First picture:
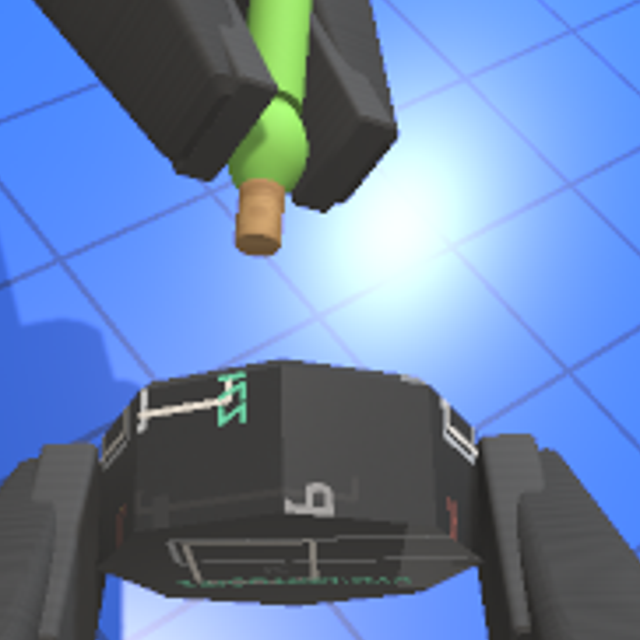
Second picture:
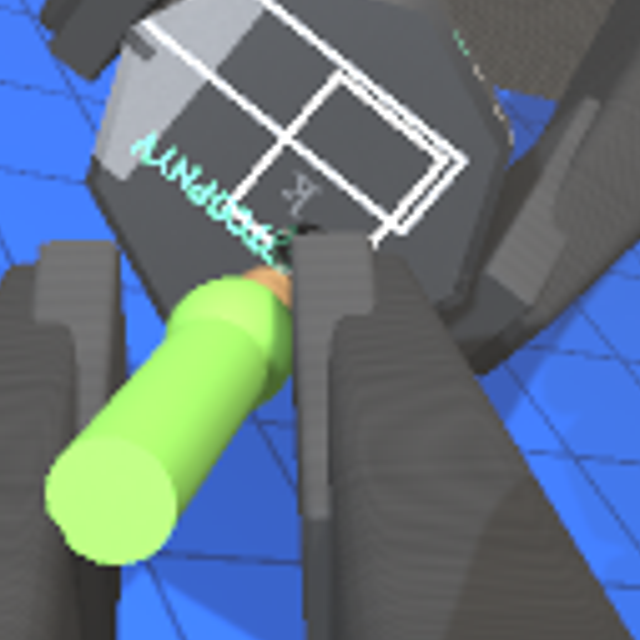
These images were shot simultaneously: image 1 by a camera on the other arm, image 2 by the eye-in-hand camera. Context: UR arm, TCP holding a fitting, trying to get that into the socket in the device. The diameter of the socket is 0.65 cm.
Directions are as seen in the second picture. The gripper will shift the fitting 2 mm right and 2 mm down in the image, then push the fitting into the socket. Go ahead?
Not yet. Tilt the fitting's rear end 6° right, pivoting on its tip. Then make that move, and guide it straight in.
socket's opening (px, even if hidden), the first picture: (236, 441)
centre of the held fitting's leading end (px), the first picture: (257, 245)
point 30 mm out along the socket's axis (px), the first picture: (237, 209)
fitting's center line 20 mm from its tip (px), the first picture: (270, 110)
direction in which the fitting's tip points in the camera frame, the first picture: [-0.07, 0.89, -0.45]
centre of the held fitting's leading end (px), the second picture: (265, 300)
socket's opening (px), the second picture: (304, 256)
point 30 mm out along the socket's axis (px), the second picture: (278, 341)
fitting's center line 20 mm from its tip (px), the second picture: (213, 368)
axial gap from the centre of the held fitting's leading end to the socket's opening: 25 mm
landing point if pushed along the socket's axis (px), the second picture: (288, 235)
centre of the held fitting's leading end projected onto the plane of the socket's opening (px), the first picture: (257, 439)
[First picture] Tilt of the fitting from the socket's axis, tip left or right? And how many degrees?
5° left
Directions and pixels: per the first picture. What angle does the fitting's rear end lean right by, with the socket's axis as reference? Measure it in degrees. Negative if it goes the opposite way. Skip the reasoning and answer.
5
